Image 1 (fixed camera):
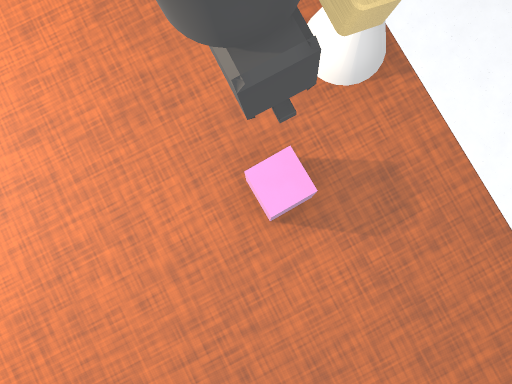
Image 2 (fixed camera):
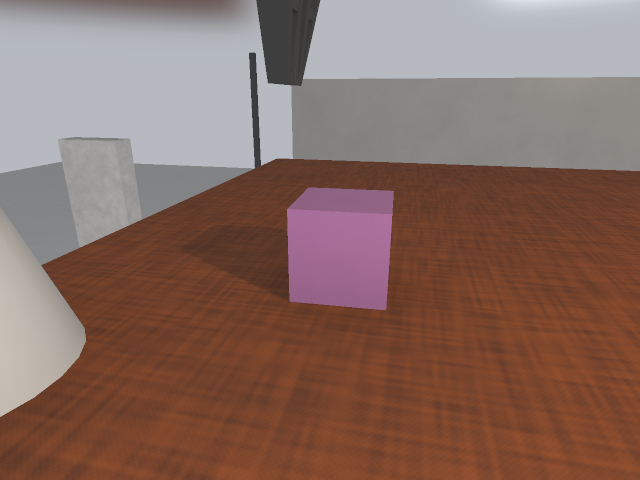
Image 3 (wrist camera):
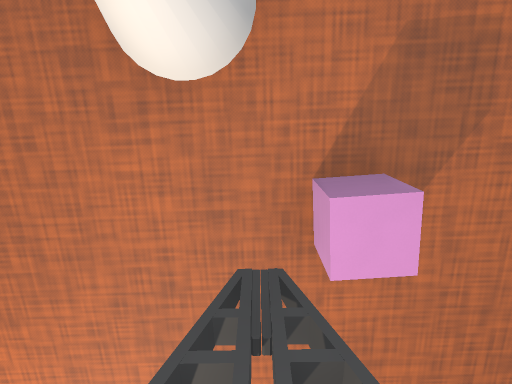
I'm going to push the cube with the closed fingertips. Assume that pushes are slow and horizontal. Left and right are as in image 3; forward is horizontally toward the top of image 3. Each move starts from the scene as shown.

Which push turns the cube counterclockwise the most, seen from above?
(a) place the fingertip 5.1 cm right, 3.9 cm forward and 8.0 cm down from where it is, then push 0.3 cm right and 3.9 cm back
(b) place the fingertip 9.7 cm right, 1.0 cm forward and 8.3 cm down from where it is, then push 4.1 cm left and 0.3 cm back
(b)
